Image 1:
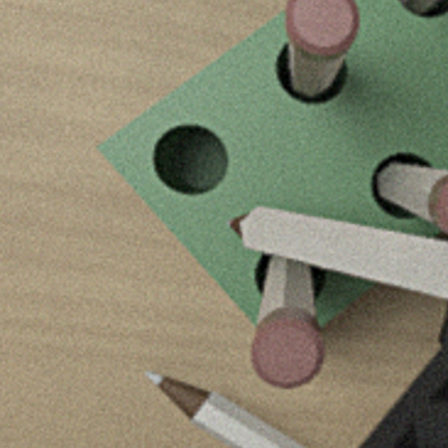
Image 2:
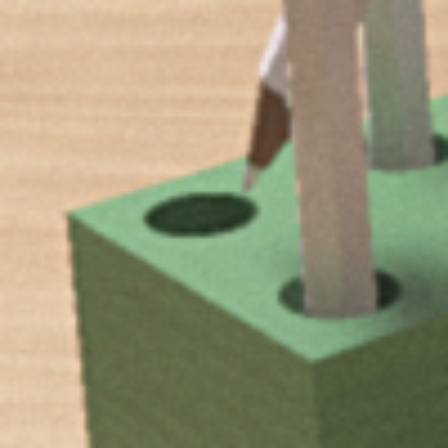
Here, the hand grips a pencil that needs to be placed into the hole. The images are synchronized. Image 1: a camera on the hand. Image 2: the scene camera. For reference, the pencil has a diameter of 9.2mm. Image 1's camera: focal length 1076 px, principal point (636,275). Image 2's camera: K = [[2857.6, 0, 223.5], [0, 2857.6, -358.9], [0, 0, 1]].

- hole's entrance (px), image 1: (190,159)
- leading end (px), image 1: (228,222)
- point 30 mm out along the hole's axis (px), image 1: (175,161)
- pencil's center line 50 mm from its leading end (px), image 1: (357,251)
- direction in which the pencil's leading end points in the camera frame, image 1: [-0.70, -0.13, 0.71]
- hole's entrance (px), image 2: (201,214)
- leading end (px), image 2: (245,189)
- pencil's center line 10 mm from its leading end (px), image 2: (277,118)
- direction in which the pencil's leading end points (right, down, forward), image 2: [-0.37, 0.89, 0.27]
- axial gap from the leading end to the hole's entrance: 8.1 mm
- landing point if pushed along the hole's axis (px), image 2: (250,253)
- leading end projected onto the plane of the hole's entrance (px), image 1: (231,220)

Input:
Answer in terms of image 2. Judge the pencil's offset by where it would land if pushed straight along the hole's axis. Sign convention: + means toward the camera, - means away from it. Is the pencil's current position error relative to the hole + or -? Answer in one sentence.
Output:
The error is +.

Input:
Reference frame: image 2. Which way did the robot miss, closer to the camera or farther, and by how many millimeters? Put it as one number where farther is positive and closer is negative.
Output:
-13.1 mm

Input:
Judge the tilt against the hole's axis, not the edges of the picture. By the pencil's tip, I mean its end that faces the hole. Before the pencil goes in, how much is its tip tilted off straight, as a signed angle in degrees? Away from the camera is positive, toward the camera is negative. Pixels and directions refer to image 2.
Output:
+7°

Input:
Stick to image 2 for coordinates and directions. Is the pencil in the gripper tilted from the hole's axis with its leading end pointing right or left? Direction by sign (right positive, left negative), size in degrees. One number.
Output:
-26

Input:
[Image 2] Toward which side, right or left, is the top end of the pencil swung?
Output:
right

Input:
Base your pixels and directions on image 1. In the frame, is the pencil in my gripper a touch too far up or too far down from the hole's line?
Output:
down

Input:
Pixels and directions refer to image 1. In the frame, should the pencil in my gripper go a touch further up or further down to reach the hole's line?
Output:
up
